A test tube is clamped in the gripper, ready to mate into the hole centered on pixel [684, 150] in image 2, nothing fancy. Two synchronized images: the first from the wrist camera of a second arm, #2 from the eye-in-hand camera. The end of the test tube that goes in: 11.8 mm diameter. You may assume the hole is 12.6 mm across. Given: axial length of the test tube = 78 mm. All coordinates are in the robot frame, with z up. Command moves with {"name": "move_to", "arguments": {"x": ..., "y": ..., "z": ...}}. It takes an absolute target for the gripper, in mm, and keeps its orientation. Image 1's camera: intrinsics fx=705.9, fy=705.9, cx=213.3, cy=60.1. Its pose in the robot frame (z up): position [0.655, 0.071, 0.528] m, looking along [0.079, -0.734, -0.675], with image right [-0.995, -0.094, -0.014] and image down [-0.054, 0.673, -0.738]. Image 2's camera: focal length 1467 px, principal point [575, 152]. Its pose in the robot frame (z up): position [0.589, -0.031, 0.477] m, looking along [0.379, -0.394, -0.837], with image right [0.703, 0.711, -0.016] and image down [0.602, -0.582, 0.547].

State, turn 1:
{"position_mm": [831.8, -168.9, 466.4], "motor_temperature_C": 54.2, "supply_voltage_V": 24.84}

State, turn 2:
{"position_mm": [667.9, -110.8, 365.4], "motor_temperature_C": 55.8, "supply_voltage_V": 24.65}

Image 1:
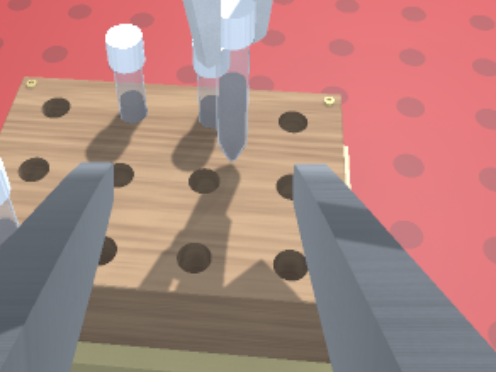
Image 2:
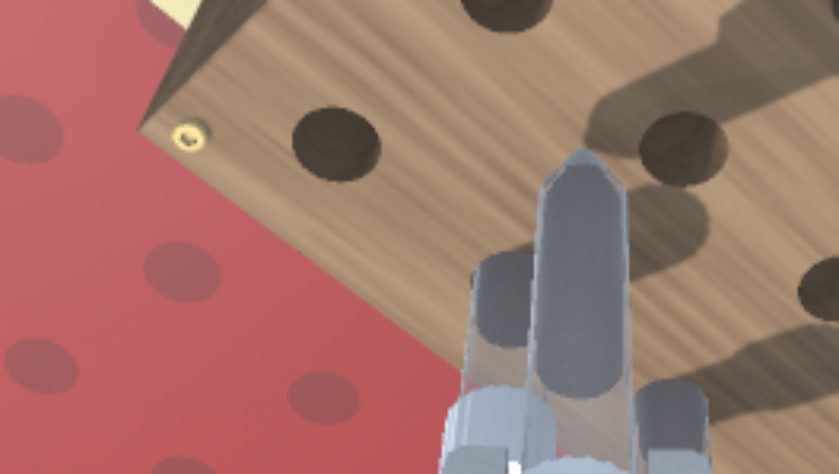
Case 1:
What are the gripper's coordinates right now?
[667.9, -110.8, 365.4]
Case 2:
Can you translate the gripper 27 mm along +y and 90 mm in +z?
{"name": "move_to", "arguments": {"x": 667.9, "y": -83.8, "z": 455.4}}
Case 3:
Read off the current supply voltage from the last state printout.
24.65 V
